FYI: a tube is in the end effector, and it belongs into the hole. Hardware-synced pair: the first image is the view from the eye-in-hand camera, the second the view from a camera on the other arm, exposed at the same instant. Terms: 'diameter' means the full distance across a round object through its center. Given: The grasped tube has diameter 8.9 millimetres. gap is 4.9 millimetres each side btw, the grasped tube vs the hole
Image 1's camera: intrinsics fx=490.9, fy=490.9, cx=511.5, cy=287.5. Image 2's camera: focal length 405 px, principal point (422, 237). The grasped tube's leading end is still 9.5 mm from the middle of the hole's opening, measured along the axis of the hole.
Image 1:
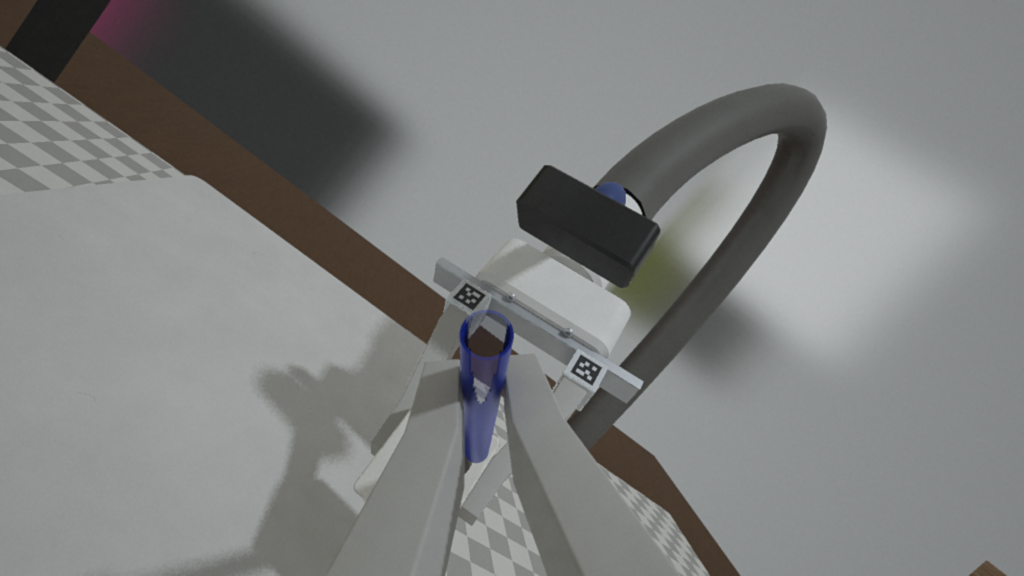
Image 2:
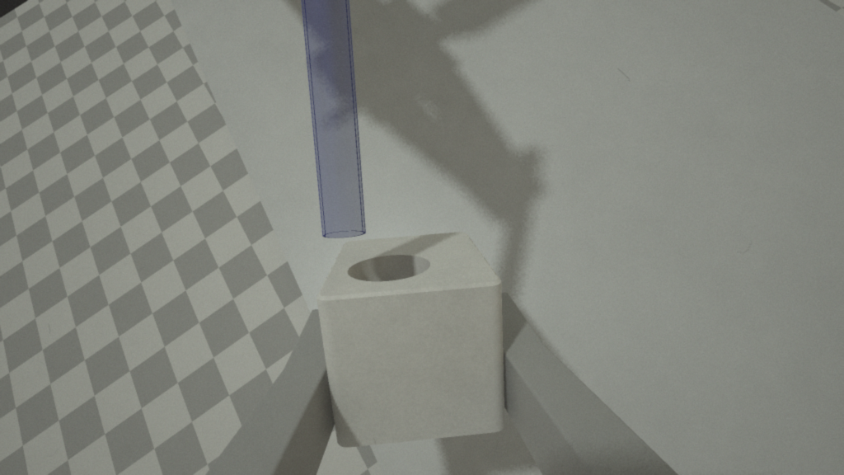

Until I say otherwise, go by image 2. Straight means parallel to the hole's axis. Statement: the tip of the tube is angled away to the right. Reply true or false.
false

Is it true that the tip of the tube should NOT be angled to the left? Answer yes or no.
yes

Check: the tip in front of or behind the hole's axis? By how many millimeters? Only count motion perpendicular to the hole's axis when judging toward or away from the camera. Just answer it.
4.1 mm in front

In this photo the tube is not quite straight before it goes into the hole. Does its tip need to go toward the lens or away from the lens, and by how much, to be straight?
Away from the lens, 3.6°
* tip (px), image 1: (476, 450)
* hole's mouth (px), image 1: (449, 454)
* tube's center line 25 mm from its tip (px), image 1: (477, 436)
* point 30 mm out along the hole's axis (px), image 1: (451, 435)
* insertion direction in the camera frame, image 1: [-0.14, 0.50, 0.86]
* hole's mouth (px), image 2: (389, 266)
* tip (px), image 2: (344, 234)
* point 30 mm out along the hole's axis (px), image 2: (376, 129)
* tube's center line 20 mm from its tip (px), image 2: (336, 134)
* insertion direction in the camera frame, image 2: [0.07, 0.97, 0.24]
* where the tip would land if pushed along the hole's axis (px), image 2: (349, 277)
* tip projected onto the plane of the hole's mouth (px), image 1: (474, 455)

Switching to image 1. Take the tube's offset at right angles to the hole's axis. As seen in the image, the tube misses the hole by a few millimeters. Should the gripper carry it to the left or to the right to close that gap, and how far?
To the left, 9.7 mm

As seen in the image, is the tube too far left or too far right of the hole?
Too far right

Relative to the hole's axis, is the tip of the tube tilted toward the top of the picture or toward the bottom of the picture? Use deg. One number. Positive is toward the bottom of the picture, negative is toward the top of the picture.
-2.3

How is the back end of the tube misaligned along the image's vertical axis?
Tilted down
